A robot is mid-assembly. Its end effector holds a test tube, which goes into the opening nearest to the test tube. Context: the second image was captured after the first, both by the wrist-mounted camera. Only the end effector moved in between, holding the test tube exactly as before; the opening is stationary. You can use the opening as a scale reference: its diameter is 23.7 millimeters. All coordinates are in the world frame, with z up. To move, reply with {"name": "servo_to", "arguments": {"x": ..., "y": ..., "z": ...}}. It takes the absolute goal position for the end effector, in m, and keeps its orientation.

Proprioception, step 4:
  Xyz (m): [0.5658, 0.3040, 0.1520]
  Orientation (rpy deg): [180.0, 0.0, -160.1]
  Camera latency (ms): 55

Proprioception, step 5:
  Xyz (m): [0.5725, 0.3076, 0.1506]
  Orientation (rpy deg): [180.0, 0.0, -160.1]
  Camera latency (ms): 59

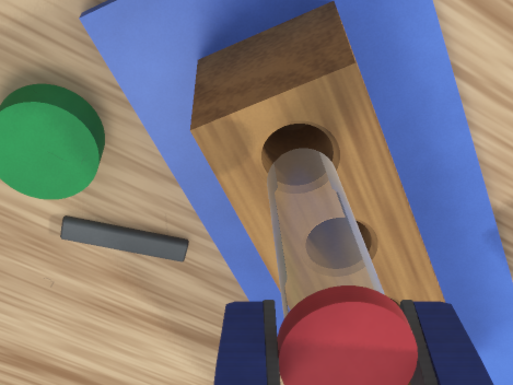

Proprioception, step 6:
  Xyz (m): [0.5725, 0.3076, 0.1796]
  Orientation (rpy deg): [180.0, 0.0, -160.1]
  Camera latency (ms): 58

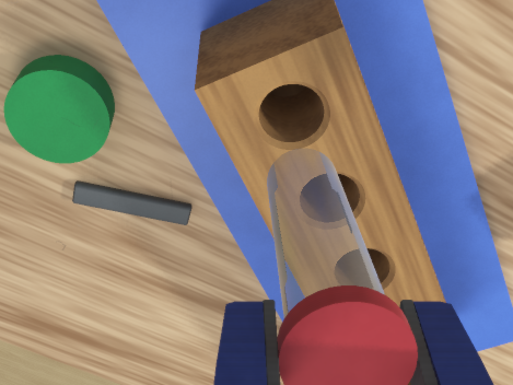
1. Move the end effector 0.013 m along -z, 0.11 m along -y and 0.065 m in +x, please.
{"name": "servo_to", "arguments": {"x": 0.6375, "y": 0.1976, "z": 0.1666}}

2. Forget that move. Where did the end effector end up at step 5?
[0.5725, 0.3076, 0.1506]
